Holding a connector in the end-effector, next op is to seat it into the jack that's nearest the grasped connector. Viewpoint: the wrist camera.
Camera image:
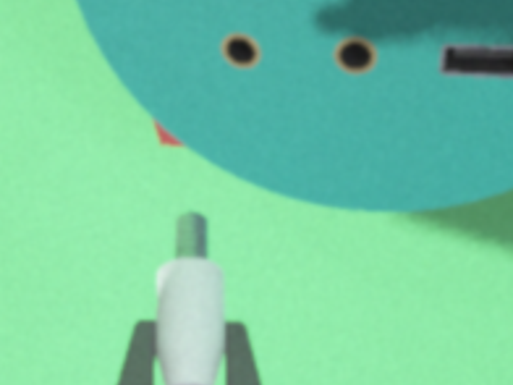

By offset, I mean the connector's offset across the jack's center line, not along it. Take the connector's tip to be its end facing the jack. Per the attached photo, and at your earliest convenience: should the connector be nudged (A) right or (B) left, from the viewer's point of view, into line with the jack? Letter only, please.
B
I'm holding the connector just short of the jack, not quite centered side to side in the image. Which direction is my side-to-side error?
Rightward.
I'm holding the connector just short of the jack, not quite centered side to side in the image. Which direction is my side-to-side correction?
Leftward.
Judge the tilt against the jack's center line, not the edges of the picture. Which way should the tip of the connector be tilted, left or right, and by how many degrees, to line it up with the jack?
Right, 17 degrees
